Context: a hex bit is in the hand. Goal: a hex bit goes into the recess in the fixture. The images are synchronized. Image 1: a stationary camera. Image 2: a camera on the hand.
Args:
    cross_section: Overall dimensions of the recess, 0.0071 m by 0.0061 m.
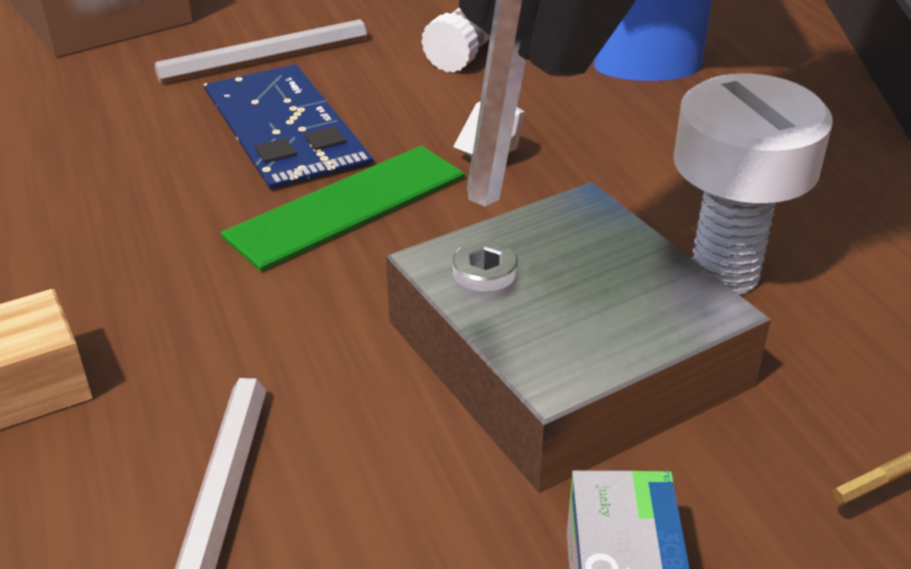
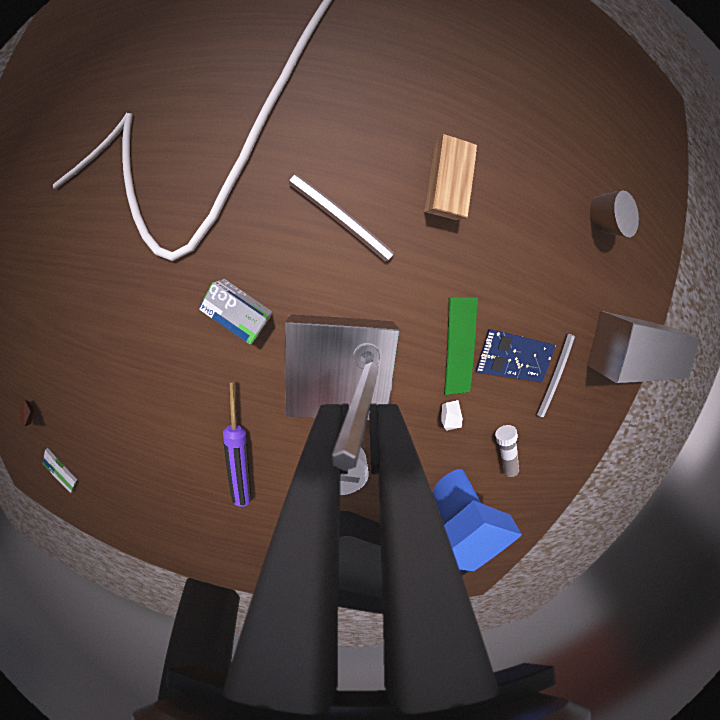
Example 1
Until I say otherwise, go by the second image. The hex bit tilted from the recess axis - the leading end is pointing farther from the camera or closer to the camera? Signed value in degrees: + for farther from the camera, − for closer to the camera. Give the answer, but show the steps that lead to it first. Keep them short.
Leading end at (371, 368)
50 mm back along its center line: (354, 428)
If it were straight, that would be at (392, 433)
The difference has a component of 13.5 px closer to the camera
At about 2.73 px/mm, that's 13.5 / 2.73 = 4.9 mm
Its back end leans asin(4.9 / 50) = 6° that way, so its leading end points farther from the camera
Final answer: 6

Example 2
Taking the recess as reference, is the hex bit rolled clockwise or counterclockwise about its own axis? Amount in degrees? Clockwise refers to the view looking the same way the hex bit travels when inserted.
Counterclockwise, 6°

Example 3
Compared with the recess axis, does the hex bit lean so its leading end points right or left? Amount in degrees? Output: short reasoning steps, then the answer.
Leading end at (371, 368)
50 mm back along its center line: (354, 428)
If it were straight, that would be at (392, 433)
The difference has a component of 34.6 px left
At about 3.38 px/mm, that's 34.6 / 3.38 = 10.2 mm
Its back end leans asin(10.2 / 50) = 12° that way, so its leading end points right
Final answer: Right, 12°

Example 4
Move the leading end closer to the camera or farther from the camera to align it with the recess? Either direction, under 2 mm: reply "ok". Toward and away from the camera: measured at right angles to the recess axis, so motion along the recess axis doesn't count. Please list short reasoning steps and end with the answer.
The second image: leading end at (371, 368), recess at (367, 357)
The first image: leading end at (482, 195), recess at (485, 258)
Let g be the gap along the axis, d the offset away from the second image's camera, and s the offset to the right in the second image
s ≈ 0.6 mm
In the second image it looks 5.4 mm out along the axis: 0.37 g + 0.93 d - 0.01 s = 5.4
In the first image it looks 12.2 mm out along the axis: 0.8 g + 0.5 d + 0.34 s = 12.2
Solving: g = 15.1 mm, d = -0.2 mm
Final answer: ok

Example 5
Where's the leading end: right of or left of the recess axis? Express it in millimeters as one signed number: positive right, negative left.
0.6

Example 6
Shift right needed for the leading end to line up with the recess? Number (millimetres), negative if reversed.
-0.6
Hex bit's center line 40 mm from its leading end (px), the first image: (512, 24)
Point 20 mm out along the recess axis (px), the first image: (486, 174)
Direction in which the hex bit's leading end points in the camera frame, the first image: [-0.10, 0.64, 0.76]
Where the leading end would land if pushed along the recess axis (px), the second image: (367, 356)
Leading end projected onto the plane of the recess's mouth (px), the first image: (481, 258)
